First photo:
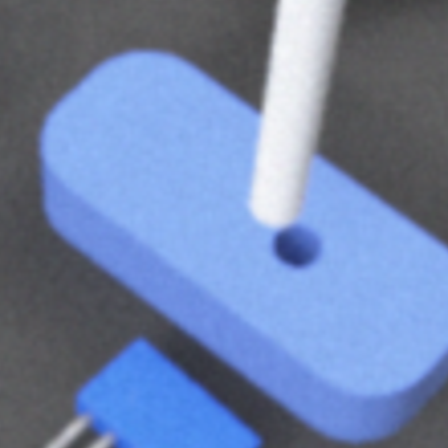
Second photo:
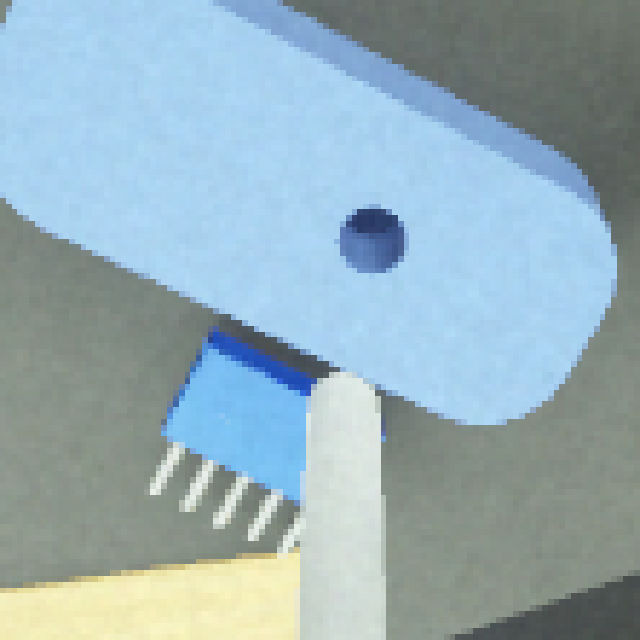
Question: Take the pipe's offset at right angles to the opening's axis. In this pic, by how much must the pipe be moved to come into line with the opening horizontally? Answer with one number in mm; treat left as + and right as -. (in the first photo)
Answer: -4 mm
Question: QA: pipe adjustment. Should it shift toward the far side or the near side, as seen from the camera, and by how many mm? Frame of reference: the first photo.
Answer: Far side, 9 mm
